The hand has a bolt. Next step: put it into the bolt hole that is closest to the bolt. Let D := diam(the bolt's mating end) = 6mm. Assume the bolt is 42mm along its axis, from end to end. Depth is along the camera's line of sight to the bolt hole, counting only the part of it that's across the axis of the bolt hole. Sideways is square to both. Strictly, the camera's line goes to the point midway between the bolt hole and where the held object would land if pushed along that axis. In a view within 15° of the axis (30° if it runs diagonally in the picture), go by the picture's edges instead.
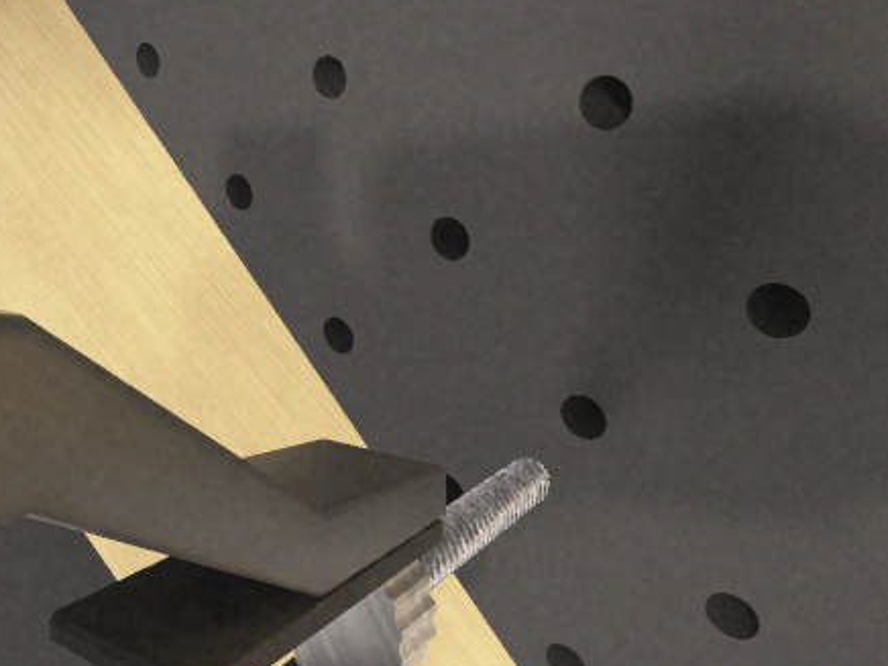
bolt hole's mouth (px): x=583, y=417
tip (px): x=530, y=478
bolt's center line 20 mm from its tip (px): x=456, y=532
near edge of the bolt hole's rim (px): x=595, y=402
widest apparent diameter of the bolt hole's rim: 51 px
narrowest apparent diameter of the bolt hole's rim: 38 px
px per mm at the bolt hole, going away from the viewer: 5.6
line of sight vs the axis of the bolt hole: 37 degrees
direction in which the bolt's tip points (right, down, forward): [0.56, -0.01, 0.83]
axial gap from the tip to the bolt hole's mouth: 10.4 mm
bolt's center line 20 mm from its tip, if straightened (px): x=454, y=570
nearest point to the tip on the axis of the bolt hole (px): x=552, y=454
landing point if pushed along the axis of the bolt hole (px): x=562, y=440
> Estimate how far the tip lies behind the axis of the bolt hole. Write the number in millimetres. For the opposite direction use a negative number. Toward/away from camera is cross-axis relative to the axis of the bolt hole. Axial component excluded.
5.7
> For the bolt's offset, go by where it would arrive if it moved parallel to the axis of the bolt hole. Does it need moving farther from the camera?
No.
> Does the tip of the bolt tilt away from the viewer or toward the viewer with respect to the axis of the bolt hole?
away
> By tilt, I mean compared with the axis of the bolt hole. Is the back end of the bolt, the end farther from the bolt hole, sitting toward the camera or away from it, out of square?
Toward the camera
